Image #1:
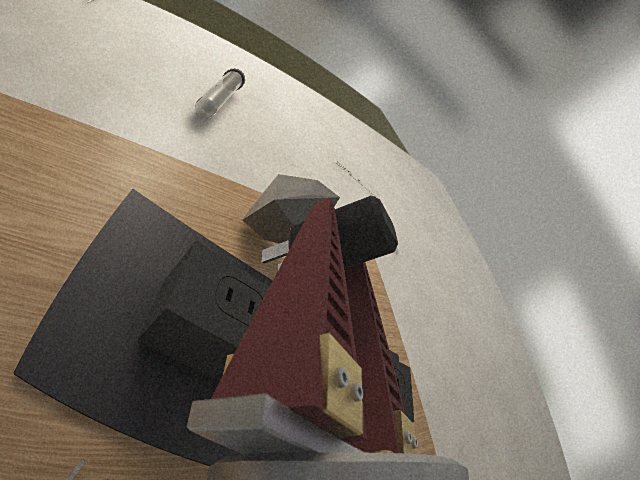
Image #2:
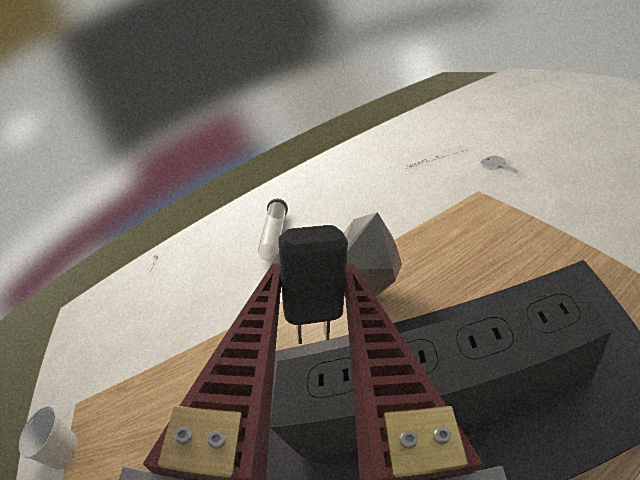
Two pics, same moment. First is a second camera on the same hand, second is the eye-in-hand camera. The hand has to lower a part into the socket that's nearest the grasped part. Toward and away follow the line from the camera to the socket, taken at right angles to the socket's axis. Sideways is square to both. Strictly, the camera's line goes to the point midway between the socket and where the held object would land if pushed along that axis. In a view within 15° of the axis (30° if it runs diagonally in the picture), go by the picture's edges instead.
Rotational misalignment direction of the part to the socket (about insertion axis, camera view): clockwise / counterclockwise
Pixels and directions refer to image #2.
counterclockwise
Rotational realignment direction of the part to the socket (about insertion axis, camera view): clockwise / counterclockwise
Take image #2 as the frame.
clockwise
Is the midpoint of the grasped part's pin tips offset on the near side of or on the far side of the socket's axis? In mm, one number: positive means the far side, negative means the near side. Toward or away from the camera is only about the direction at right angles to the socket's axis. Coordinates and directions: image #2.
7
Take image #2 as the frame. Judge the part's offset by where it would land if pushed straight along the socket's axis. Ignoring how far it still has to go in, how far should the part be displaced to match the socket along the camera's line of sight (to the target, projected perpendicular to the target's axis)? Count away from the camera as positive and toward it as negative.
-7 mm
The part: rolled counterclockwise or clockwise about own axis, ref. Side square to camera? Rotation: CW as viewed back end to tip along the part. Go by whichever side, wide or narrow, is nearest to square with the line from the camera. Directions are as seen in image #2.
counterclockwise
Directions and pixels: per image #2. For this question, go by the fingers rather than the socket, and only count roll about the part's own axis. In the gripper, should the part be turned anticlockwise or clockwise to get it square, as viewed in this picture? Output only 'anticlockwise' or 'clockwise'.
clockwise
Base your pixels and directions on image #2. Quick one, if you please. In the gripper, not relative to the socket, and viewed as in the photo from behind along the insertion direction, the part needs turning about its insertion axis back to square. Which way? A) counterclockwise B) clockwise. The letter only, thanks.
B
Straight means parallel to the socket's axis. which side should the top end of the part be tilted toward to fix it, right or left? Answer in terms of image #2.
left
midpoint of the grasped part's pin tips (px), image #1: (270, 264)
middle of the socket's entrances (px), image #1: (241, 301)
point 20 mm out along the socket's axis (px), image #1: (265, 282)
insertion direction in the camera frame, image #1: [-0.66, 0.53, 0.54]
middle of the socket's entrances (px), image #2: (333, 377)
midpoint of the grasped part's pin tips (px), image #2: (312, 337)
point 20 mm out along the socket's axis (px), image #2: (319, 354)
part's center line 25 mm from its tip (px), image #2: (312, 297)
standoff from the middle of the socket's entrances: 24 mm
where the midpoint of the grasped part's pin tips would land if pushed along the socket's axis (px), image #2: (329, 367)
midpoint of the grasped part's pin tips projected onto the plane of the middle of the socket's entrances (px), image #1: (241, 288)
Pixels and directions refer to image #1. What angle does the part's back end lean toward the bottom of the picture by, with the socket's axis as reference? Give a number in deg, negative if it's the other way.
17.6
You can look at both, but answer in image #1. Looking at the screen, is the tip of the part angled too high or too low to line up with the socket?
Too high
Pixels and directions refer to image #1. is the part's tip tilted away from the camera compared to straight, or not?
no
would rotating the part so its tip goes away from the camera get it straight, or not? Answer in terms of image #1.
yes
